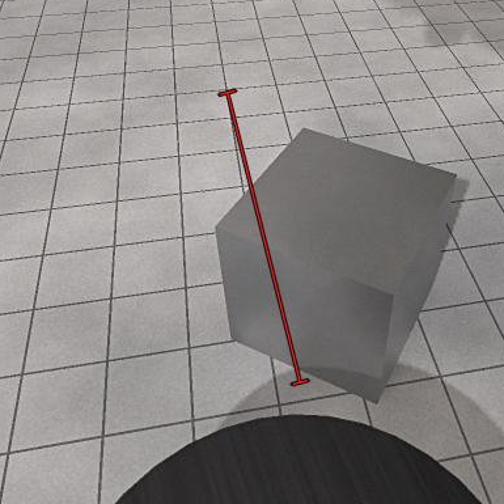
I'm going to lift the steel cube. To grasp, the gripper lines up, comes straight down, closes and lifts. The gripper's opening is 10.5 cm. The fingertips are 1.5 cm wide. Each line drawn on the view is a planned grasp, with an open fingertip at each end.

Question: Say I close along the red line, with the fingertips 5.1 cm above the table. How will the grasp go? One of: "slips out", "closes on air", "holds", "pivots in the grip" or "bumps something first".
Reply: closes on air
